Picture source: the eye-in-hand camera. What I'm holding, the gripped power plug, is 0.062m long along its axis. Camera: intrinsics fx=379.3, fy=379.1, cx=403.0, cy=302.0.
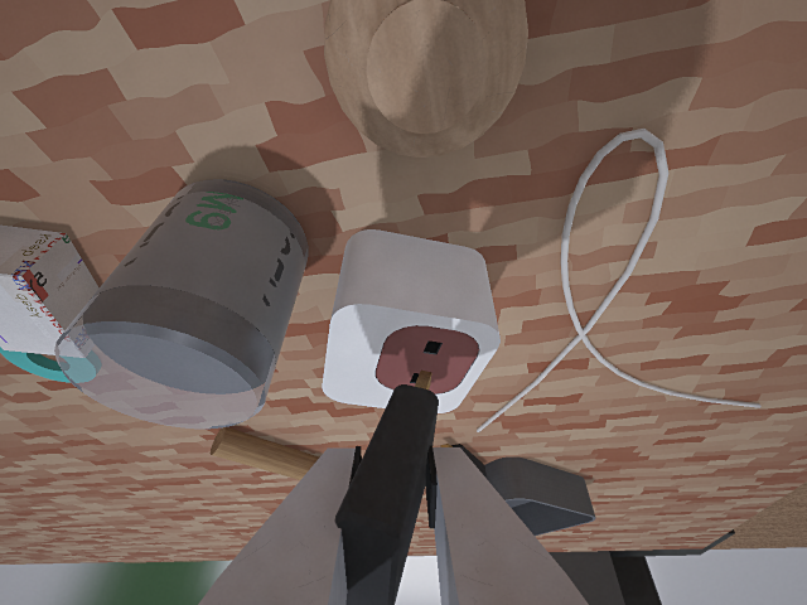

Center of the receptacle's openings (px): (425, 364)
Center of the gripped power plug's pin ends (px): (423, 400)
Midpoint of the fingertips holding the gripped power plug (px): (394, 466)
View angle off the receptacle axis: 56°
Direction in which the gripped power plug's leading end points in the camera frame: [0.27, -0.43, 0.86]
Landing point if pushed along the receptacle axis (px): (422, 368)
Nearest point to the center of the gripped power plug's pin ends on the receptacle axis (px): (425, 396)
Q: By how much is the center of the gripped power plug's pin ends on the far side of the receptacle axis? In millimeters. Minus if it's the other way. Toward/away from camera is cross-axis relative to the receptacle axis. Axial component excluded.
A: 2.8
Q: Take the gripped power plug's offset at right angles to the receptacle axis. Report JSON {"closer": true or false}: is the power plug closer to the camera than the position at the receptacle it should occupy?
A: {"closer": false}
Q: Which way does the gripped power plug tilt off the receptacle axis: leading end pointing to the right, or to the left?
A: Right
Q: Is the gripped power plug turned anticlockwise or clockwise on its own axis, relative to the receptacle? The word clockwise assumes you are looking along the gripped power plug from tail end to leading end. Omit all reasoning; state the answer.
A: Anticlockwise
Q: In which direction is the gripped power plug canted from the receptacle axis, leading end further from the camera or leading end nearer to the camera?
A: Further
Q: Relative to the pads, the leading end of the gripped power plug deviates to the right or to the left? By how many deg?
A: 17° right
